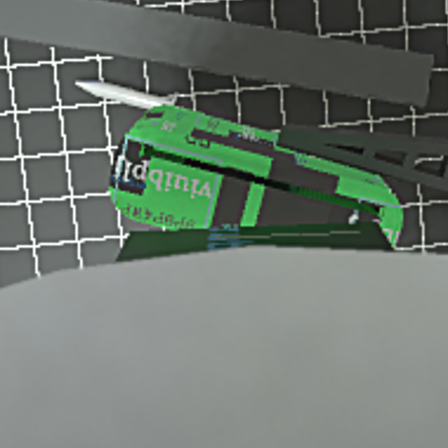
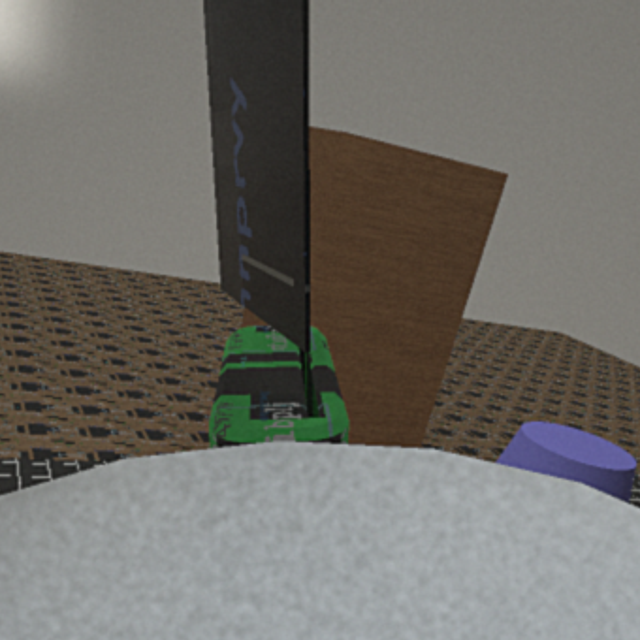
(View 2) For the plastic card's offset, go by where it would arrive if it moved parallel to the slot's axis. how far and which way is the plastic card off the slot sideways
8.6 mm left

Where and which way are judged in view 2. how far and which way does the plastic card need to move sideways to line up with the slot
8.6 mm right
